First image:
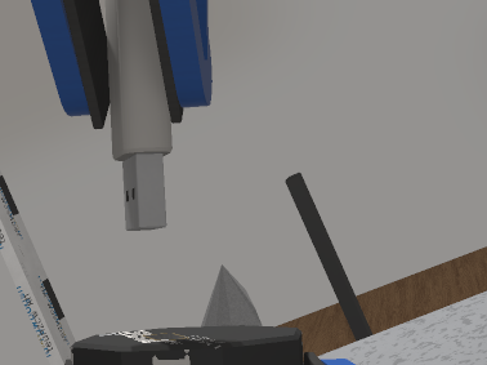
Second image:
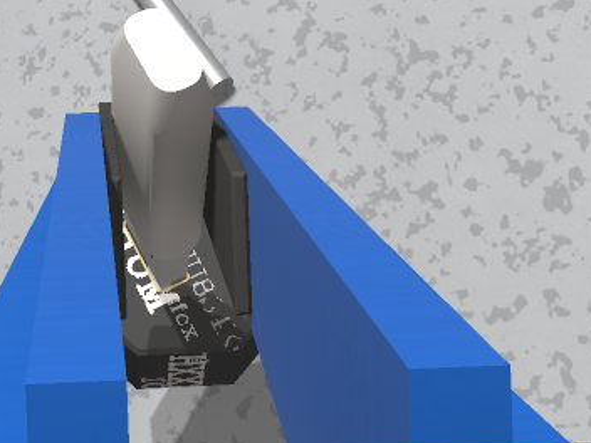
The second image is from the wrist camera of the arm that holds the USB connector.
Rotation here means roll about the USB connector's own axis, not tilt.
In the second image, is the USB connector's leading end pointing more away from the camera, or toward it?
away

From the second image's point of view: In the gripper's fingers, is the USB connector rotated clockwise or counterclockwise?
counterclockwise
